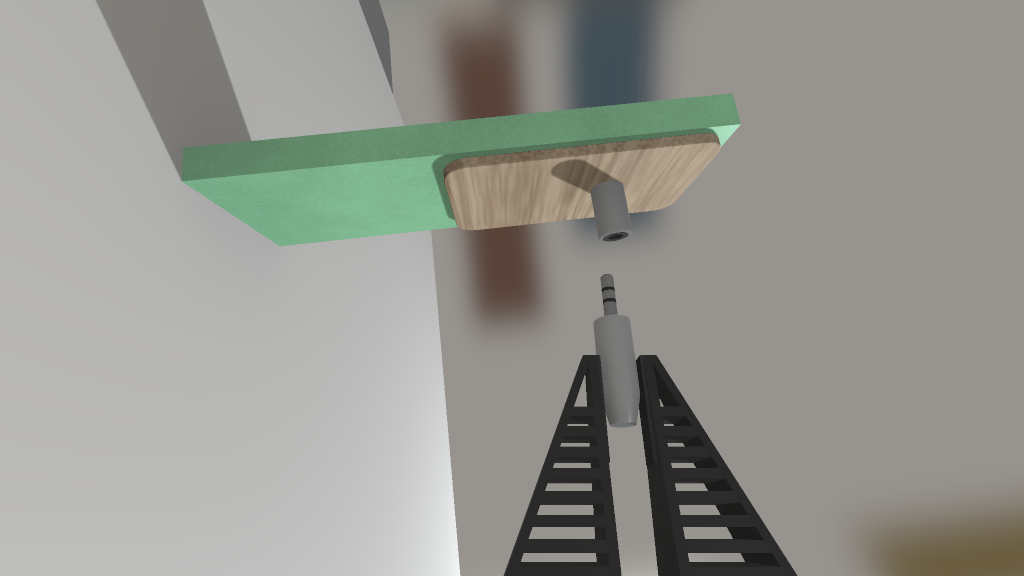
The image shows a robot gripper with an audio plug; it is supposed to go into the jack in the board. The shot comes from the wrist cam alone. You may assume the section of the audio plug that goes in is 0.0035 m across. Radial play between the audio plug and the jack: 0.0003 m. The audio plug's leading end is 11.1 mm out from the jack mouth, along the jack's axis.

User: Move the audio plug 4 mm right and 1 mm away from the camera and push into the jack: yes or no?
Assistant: No. Swing the audio plug's rear end 2.8° right and 15.9° away from the camera, pivoting on its leading end. Then make that move, and push it straight in.
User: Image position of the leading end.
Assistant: (606, 275)
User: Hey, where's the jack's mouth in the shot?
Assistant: (615, 236)
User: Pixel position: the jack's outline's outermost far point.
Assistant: (615, 238)
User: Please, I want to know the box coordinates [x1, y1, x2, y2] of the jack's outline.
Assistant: [608, 234, 622, 239]
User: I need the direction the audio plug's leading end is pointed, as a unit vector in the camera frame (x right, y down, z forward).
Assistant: [0.00, -0.88, 0.47]
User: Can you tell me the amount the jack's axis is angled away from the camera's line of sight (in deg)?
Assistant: 72.7
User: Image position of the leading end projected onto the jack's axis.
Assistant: (622, 274)
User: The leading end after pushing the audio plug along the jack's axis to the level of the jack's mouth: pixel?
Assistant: (600, 238)
